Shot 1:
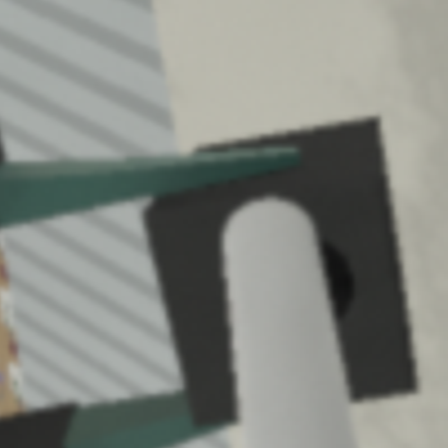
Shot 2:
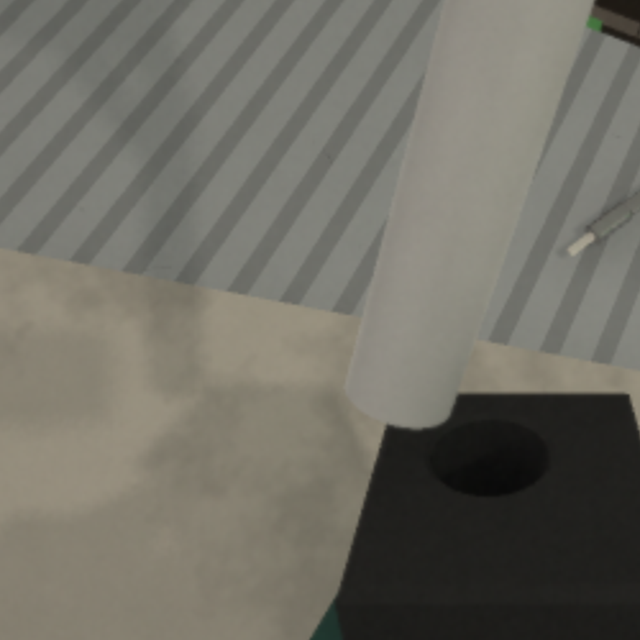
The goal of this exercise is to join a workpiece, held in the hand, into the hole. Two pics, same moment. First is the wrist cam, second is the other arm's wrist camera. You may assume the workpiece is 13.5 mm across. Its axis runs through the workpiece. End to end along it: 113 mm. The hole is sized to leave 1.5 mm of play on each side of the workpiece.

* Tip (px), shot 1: (269, 240)
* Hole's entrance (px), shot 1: (304, 287)
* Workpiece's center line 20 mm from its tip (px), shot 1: (281, 318)
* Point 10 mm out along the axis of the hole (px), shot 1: (301, 306)
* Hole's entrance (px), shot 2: (490, 450)
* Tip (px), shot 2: (399, 396)
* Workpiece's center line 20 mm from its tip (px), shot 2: (444, 247)
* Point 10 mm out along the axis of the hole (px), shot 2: (488, 390)
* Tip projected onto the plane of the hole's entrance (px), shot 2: (406, 463)
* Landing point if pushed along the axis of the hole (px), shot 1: (274, 223)
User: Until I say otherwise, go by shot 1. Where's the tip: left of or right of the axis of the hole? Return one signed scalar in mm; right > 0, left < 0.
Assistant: -4.5
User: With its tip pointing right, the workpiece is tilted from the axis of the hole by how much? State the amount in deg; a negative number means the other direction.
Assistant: -8
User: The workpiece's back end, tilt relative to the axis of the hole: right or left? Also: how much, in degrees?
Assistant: 8 degrees right
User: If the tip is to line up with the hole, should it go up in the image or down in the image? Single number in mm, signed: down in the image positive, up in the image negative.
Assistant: 10.4
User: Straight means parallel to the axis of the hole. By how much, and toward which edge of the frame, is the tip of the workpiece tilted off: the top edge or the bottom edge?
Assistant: 18° toward the top edge
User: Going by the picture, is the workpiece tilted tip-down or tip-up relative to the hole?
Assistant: tip-up
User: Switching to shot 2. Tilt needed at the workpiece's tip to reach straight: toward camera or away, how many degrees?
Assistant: Away, 3°
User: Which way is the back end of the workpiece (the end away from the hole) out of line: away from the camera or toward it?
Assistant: Away from the camera
